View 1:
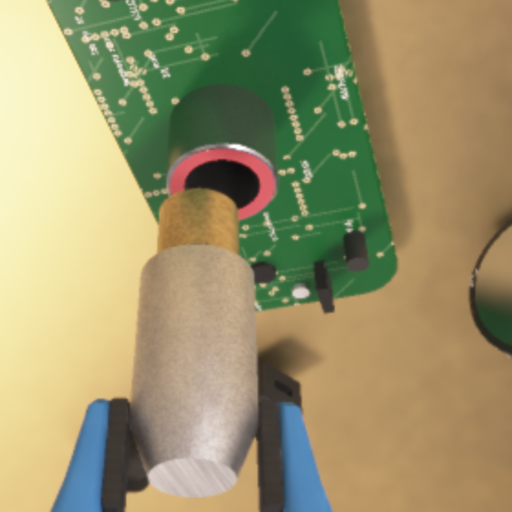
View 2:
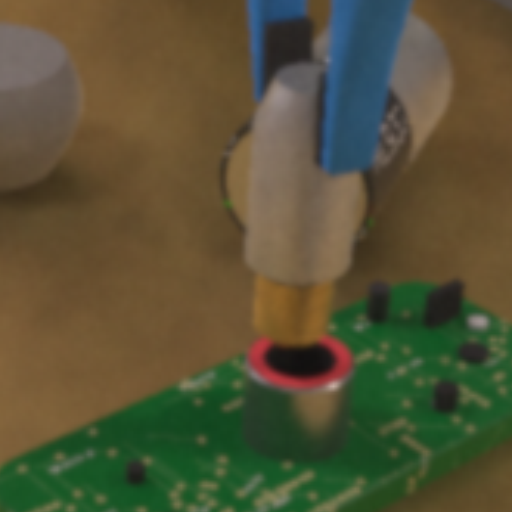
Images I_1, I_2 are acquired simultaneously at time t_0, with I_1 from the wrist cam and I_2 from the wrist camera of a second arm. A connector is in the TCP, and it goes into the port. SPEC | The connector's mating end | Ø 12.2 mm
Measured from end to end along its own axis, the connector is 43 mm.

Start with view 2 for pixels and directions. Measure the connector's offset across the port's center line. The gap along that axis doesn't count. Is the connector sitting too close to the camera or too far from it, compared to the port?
Too close

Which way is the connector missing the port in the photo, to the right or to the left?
It's missing it to the left.

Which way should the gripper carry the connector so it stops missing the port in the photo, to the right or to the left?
It should carry it to the right.
